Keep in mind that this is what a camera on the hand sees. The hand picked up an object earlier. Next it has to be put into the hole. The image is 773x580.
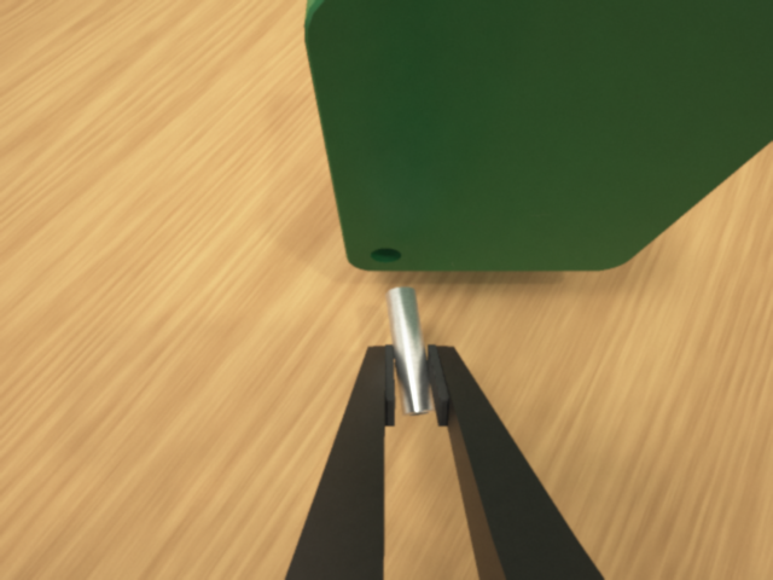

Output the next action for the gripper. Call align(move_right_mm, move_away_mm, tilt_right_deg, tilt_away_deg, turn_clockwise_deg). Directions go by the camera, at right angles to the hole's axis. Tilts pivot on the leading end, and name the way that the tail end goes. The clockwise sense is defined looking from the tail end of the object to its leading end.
align(-3.2, -1.3, -7, 0, 0)
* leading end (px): (400,293)
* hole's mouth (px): (385,255)
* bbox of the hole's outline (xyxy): [370, 248, 401, 262]
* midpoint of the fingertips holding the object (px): (410,355)
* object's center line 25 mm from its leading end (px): (418,407)
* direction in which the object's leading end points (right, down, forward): [-0.13, -0.92, 0.38]
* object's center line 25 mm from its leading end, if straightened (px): (401,408)
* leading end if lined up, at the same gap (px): (385,290)
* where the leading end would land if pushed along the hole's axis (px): (399,258)
